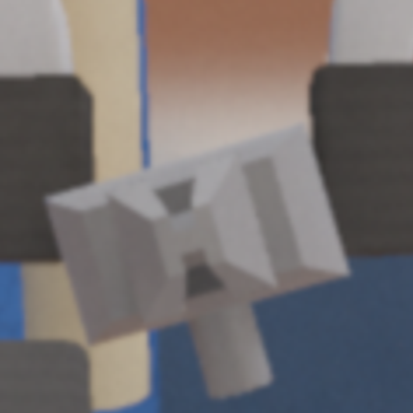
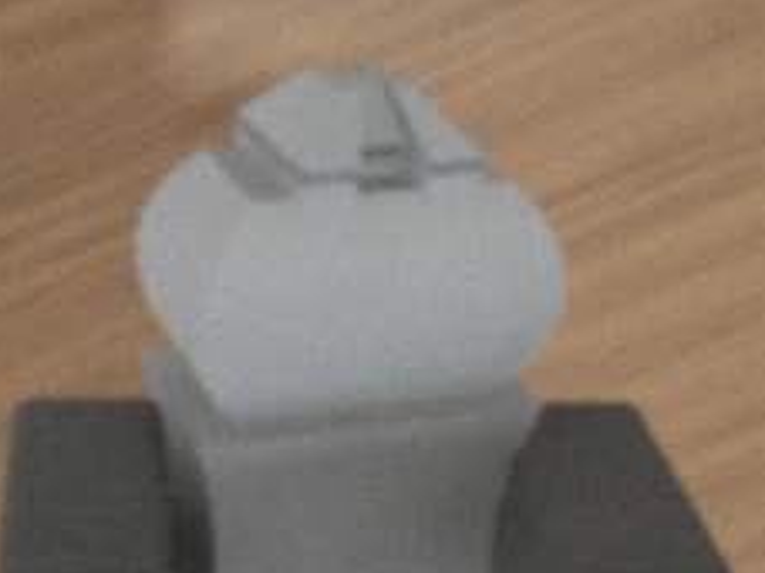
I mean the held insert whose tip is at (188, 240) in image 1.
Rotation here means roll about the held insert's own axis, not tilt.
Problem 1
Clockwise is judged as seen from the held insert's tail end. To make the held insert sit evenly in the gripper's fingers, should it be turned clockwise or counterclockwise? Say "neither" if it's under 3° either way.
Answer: Counterclockwise
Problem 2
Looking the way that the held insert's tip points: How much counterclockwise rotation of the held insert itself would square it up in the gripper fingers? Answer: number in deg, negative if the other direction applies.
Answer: 15
